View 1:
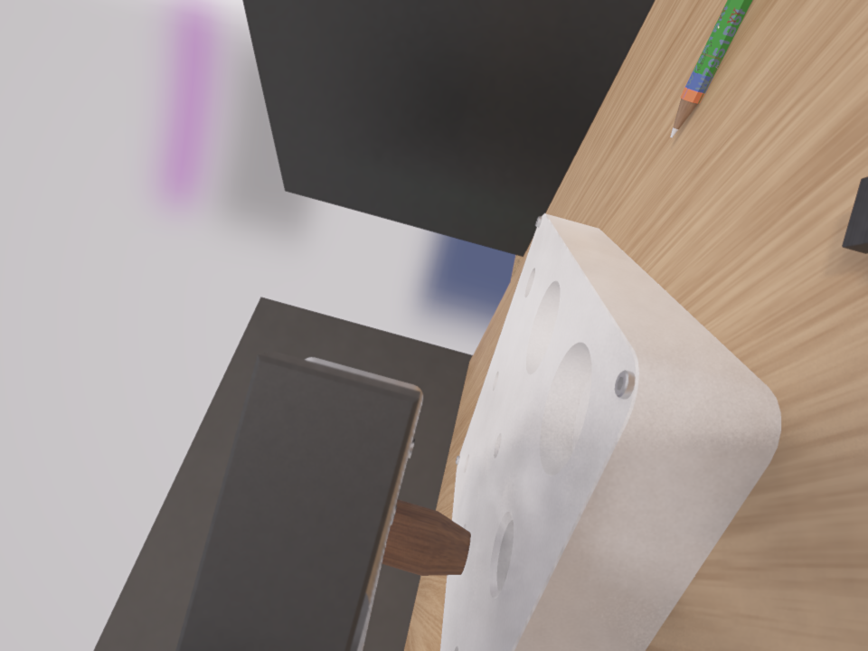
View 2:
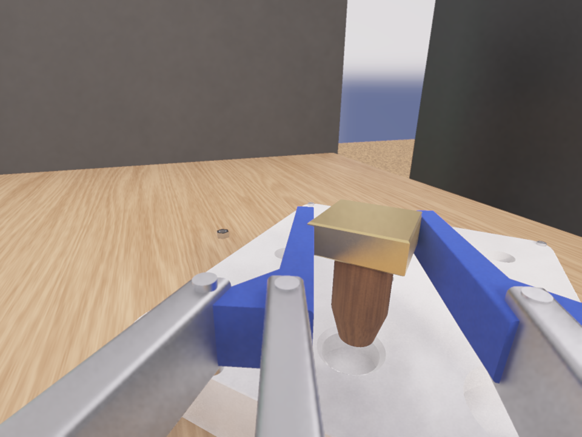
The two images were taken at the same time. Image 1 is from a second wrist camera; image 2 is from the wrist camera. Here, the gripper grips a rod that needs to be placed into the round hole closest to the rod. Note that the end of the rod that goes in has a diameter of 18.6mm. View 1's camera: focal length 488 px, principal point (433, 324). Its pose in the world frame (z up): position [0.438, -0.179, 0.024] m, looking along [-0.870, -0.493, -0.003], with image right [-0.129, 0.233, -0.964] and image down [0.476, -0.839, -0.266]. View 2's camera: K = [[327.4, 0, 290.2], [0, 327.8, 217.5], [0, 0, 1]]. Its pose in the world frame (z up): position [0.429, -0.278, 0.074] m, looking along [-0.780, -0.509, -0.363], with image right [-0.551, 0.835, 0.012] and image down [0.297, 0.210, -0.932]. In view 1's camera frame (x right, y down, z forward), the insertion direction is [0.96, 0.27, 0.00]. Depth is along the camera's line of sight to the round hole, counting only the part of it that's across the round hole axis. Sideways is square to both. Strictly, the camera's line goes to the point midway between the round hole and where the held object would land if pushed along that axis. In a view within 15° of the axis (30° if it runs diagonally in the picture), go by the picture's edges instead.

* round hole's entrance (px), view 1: (501, 553)
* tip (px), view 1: (465, 553)
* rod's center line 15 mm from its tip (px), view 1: (417, 539)
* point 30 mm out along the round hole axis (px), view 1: (410, 528)
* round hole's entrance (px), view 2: (350, 347)
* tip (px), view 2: (356, 334)
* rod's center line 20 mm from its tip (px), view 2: (361, 283)
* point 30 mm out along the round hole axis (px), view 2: (357, 279)
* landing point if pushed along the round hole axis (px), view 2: (353, 362)
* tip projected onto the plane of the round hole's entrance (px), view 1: (504, 563)
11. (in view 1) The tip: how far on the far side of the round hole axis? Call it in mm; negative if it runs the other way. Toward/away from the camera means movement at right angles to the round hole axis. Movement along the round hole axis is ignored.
-6.6
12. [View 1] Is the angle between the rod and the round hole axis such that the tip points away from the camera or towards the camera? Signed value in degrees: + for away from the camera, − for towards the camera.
-2
